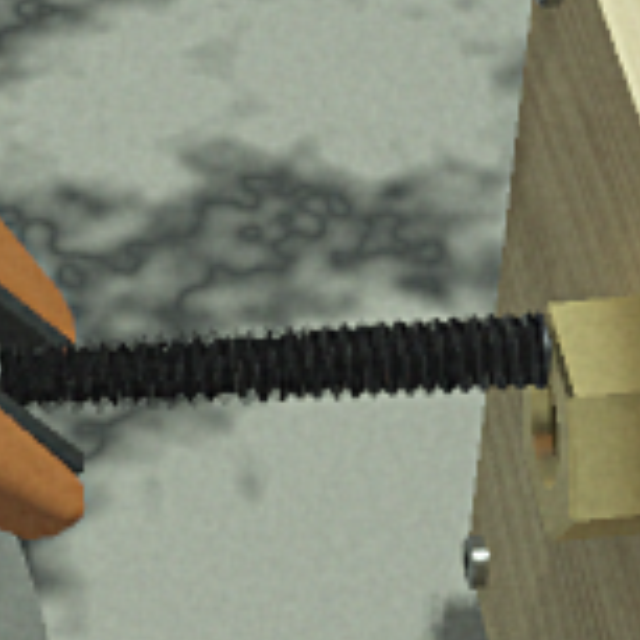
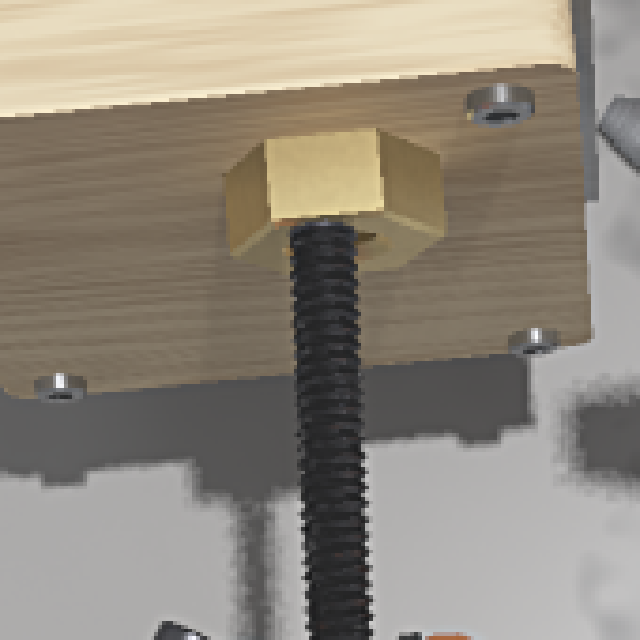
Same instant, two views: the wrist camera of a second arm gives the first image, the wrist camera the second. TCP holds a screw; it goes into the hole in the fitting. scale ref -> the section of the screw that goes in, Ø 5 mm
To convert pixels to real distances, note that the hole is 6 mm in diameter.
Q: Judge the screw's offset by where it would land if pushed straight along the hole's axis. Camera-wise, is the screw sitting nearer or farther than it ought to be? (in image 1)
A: nearer

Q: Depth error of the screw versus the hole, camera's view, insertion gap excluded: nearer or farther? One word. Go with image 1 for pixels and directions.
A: nearer

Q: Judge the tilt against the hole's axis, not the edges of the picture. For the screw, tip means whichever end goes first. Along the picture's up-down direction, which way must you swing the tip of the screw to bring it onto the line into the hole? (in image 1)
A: Upward

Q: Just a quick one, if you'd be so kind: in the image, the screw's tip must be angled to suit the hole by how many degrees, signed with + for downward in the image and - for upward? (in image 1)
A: -2°

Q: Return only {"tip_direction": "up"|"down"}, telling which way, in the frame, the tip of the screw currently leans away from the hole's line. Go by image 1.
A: {"tip_direction": "down"}

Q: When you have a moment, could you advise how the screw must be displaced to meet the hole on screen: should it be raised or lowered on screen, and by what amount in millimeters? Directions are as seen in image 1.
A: Lowered, 5 mm
